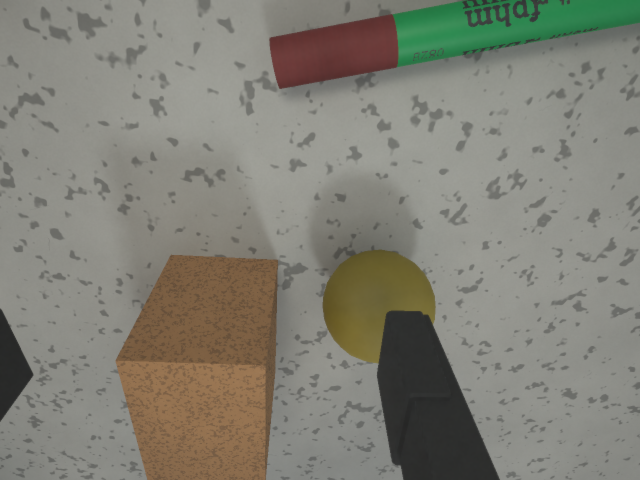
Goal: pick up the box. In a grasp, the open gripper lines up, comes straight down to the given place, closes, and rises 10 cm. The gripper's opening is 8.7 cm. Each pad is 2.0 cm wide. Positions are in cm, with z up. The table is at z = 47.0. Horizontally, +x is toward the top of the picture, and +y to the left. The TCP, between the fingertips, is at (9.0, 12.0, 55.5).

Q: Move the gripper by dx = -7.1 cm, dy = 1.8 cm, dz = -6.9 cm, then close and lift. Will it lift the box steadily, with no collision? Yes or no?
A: Yes

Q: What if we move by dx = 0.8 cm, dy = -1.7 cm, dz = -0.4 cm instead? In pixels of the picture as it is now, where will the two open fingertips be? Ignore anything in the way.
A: (87, 305) and (448, 309)

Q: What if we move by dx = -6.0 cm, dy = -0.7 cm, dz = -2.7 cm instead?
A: (144, 404) and (376, 404)

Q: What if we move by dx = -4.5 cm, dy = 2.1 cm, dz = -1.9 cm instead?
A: (42, 397) and (301, 398)

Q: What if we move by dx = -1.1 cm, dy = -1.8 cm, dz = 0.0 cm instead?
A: (107, 373) and (444, 374)

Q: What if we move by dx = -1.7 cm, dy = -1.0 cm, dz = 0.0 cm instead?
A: (83, 389) and (412, 390)

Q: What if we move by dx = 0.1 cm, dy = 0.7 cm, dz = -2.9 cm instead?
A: (54, 268) and (344, 272)
